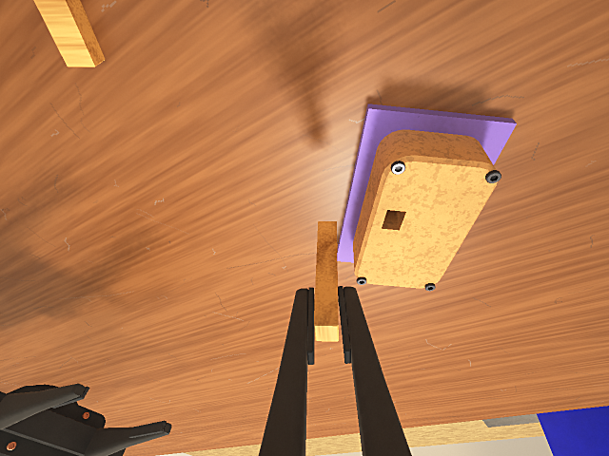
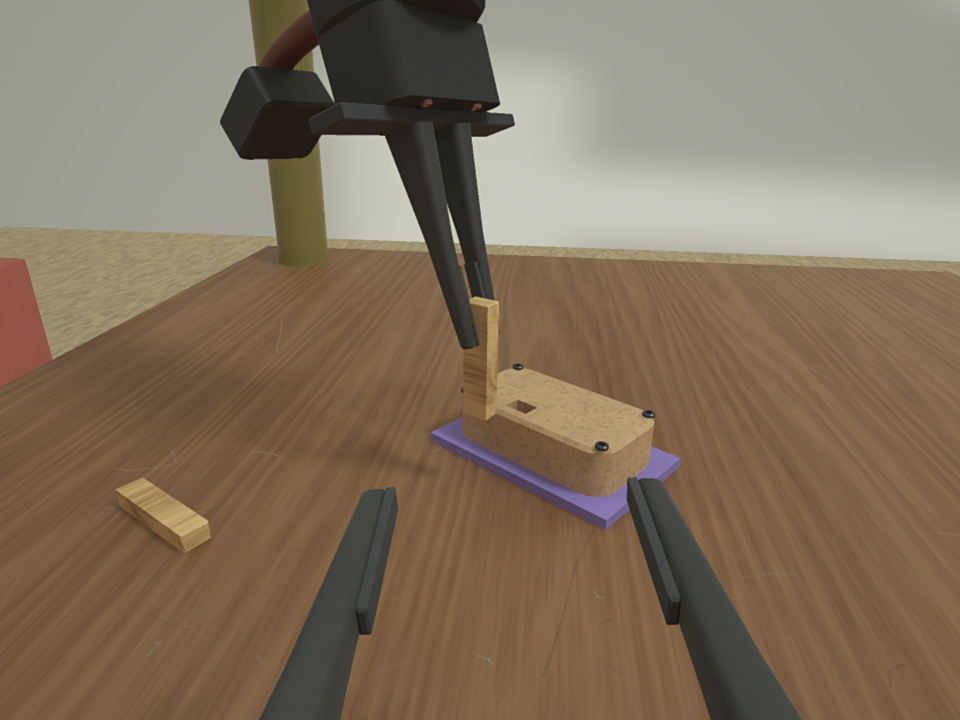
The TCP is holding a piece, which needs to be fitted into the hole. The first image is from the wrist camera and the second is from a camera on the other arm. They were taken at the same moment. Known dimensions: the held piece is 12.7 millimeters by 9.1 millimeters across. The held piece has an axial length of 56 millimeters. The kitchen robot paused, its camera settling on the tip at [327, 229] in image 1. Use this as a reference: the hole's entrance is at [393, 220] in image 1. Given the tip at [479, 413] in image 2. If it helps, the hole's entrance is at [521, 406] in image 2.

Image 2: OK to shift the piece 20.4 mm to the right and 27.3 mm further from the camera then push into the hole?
No. Roll the piece 9° clockwise, as seen from its tail end. Then make that move, and guide it straight in.
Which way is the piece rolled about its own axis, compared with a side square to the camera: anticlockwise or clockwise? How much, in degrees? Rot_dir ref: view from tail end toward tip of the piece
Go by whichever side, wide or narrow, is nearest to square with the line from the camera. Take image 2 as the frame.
34° clockwise
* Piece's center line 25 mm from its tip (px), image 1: [327, 269]
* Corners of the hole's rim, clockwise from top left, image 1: [387, 209], [406, 211], [399, 230], [381, 228]
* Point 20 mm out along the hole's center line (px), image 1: [399, 249]
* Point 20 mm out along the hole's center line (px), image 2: [522, 371]
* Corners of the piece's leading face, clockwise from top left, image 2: [464, 413], [474, 407], [495, 413], [485, 420]
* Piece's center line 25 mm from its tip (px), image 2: [480, 365]
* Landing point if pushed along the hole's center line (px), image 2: [479, 431]
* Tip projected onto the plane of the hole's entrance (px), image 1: [327, 217]
